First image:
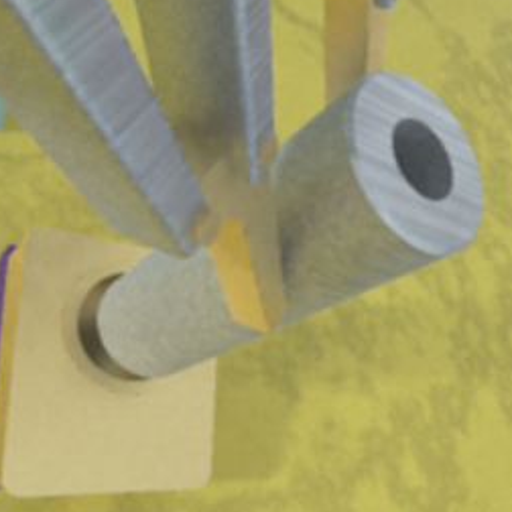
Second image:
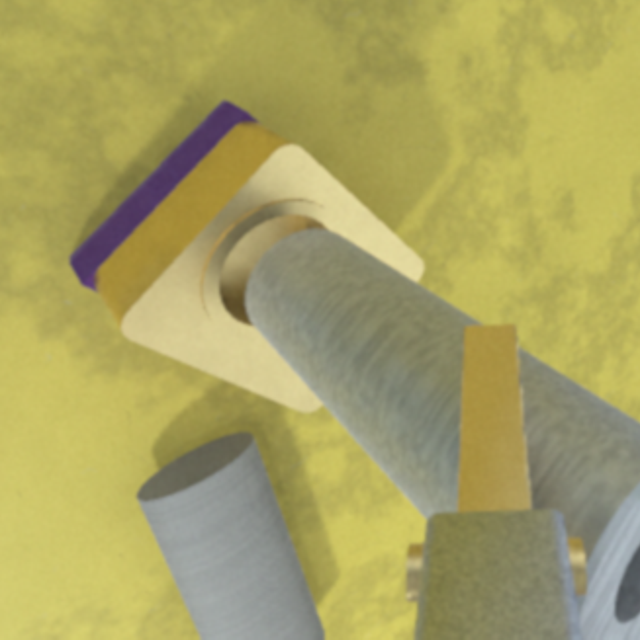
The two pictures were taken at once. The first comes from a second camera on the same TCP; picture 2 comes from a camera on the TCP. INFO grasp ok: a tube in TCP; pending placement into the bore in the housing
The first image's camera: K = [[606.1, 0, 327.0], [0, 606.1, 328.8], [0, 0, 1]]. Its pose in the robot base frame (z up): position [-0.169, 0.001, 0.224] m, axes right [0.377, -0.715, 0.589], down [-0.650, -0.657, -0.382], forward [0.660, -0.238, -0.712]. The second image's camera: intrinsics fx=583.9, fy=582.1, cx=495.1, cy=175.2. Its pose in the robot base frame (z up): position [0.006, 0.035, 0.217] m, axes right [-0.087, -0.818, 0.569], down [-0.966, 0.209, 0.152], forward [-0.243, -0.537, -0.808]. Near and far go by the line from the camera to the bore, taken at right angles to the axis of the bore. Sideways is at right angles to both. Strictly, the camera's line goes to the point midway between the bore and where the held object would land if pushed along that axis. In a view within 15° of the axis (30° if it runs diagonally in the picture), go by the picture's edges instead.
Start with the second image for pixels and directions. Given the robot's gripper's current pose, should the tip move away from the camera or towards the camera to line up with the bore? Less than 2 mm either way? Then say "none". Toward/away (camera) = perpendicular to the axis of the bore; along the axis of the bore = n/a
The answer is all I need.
none
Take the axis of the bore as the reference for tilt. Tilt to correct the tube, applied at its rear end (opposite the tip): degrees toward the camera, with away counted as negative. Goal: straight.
-7°
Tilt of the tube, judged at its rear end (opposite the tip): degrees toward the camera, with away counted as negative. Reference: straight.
7°
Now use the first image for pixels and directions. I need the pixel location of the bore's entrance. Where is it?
(134, 326)
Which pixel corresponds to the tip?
(152, 324)
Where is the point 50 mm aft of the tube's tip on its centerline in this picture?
(232, 275)
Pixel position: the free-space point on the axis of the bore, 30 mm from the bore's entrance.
(171, 313)
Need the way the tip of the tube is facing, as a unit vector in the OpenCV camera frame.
[-0.62, 0.24, 0.74]
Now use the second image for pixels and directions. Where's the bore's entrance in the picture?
(281, 271)
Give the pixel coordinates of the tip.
(306, 286)
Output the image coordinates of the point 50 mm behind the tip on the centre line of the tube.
(400, 364)
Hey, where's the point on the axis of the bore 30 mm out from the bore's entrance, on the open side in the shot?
(334, 318)
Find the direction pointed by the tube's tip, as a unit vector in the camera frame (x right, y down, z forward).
[-0.66, -0.22, 0.72]
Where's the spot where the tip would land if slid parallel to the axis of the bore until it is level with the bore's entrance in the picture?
(286, 268)
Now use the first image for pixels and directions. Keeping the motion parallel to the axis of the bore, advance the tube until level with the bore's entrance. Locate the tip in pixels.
(138, 328)
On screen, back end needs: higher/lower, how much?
Lower, 6°
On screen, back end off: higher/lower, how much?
Higher, 6°
